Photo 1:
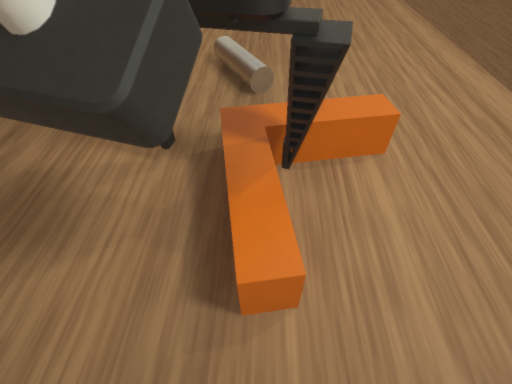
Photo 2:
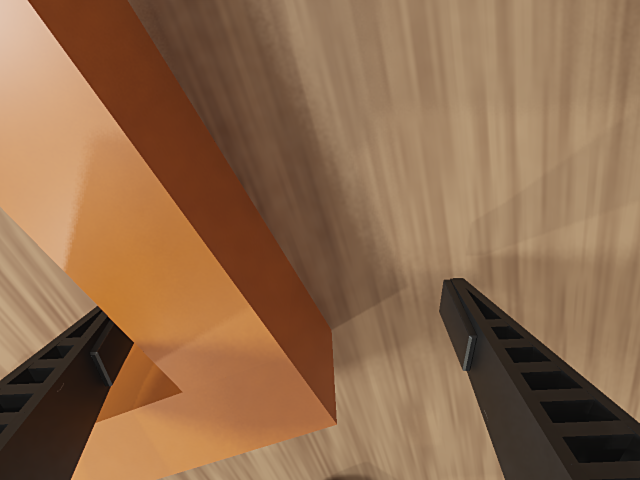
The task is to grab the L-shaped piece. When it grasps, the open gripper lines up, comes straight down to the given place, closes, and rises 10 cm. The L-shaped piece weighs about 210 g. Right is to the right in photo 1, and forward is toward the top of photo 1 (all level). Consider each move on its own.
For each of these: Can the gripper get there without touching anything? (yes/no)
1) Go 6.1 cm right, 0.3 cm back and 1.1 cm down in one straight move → no
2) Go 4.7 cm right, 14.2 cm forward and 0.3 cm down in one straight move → no
